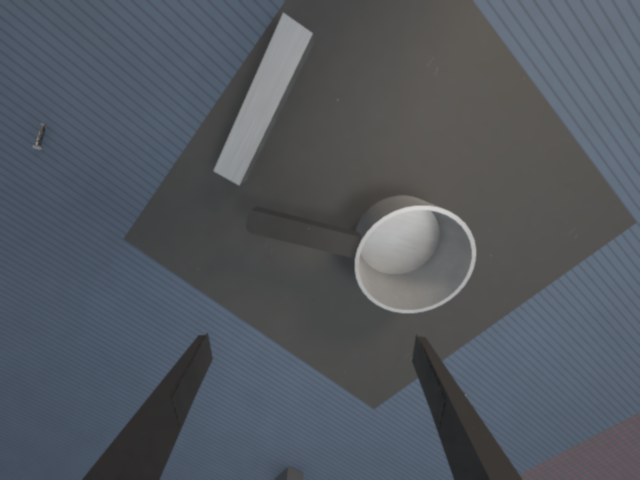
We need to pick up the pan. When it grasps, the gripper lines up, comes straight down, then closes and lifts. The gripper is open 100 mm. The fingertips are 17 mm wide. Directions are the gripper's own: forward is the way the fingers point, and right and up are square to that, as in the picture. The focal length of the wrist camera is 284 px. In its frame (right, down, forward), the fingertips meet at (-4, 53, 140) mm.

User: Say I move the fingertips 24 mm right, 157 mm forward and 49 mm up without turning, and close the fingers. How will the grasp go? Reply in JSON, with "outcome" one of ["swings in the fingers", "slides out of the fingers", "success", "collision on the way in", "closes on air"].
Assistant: {"outcome": "closes on air"}

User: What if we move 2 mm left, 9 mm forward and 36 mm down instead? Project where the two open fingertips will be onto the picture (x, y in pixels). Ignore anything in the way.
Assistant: (221, 383) and (396, 385)

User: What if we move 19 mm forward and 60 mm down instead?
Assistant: (235, 399) and (392, 400)
